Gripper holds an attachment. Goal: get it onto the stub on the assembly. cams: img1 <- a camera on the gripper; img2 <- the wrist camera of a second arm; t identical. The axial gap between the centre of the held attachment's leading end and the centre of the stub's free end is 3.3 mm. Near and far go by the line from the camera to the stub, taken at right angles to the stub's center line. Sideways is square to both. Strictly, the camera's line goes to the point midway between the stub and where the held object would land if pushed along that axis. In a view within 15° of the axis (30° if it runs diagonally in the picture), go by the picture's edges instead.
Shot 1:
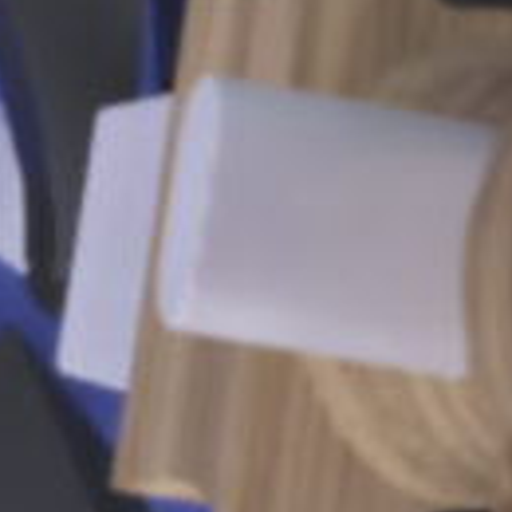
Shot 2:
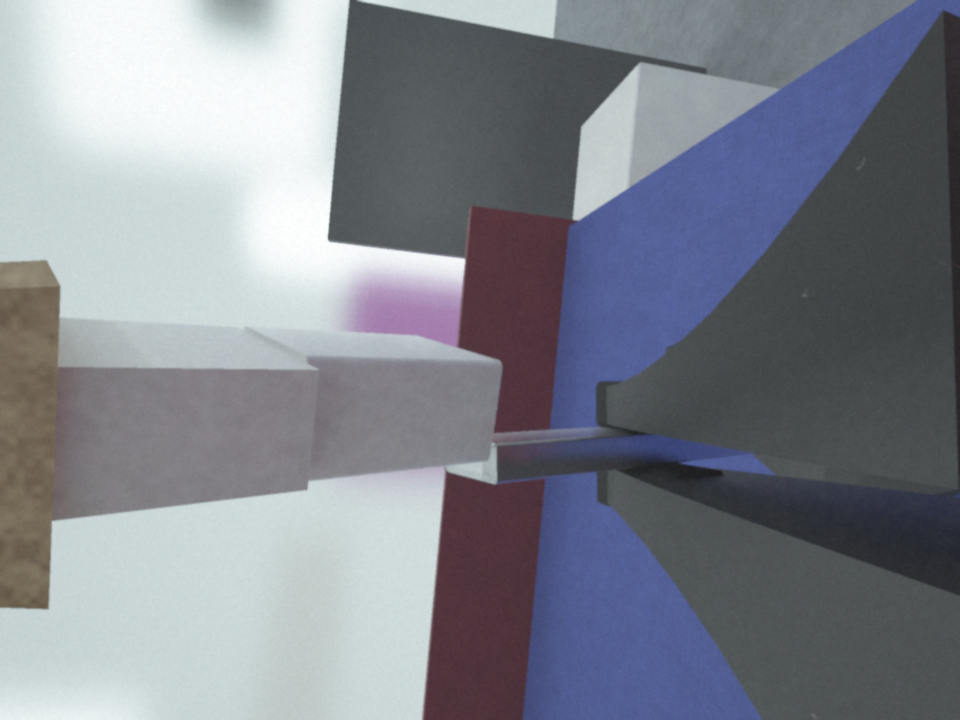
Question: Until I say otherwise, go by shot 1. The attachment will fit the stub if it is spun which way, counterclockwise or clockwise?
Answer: counterclockwise

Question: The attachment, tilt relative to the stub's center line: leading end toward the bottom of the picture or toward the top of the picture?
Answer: down

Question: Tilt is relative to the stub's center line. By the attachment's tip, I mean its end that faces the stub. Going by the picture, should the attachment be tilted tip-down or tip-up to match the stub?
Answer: tip-up

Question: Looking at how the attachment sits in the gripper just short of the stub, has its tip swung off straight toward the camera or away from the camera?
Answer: Its tip has swung 2° away from the camera.

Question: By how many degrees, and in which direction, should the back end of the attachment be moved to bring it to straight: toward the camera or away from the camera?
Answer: 2°, away from the camera

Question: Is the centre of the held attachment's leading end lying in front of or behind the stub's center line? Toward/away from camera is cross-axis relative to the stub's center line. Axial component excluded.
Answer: in front

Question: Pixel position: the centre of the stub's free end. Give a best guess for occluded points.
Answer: (258, 289)

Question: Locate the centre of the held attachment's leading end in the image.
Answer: (155, 251)

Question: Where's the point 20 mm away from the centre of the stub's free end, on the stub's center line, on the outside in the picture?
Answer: (371, 338)

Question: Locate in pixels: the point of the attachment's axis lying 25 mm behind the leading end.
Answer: (282, 257)

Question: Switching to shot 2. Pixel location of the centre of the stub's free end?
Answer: (462, 459)

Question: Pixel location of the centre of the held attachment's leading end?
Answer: (449, 393)

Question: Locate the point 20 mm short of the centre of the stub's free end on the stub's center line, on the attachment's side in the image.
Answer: (273, 475)

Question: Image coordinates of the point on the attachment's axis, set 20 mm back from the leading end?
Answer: (249, 396)

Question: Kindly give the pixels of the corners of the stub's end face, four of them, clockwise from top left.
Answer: (441, 440), (485, 448), (485, 480), (441, 469)

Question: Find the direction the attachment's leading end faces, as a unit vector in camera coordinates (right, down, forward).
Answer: [0.78, 0.02, 0.62]

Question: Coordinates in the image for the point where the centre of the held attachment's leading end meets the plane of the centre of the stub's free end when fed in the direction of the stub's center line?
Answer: (477, 392)

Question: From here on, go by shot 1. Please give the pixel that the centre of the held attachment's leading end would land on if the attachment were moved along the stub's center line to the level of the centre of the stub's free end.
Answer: (141, 244)
